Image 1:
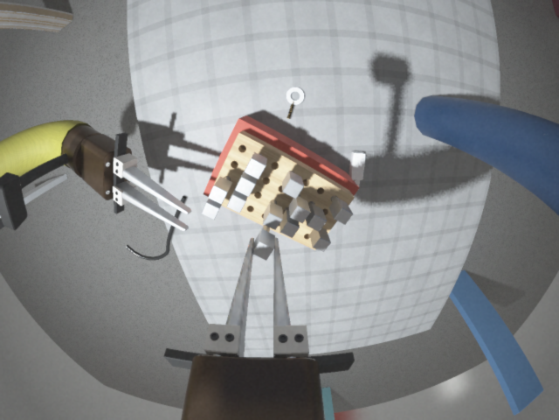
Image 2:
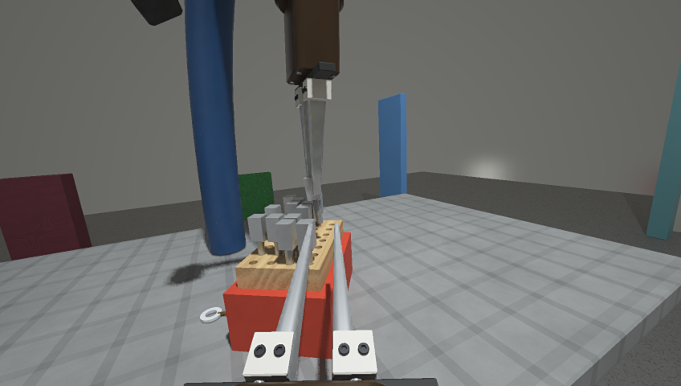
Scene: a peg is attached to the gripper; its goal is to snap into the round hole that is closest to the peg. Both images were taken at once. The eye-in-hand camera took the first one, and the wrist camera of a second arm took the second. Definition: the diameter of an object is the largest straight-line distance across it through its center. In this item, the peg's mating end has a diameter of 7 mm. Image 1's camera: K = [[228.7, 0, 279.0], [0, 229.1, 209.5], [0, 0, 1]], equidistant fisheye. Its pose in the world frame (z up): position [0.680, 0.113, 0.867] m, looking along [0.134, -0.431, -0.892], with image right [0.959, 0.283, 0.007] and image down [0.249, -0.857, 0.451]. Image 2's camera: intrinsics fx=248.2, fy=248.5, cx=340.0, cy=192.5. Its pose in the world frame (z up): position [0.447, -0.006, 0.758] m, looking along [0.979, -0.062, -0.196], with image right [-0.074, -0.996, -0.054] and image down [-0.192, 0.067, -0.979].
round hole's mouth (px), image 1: (265, 216)
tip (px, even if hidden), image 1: (266, 224)
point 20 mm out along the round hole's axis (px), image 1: (264, 225)
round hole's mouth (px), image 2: (322, 240)
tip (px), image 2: (320, 224)
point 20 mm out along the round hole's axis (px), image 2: (321, 222)
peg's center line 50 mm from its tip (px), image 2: (311, 178)
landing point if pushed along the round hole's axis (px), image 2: (321, 239)
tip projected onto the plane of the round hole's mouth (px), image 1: (267, 215)
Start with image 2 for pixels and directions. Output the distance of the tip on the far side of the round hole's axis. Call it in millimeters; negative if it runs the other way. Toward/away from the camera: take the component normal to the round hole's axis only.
2.1
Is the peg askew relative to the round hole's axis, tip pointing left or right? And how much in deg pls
right, 6.9°
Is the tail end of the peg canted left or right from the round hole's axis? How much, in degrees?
left, 6.9°
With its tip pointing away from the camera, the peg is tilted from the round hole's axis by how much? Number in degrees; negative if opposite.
2.6
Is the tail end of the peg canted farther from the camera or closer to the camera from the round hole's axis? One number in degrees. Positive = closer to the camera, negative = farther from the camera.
2.6
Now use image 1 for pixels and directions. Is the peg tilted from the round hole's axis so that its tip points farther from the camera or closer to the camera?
farther
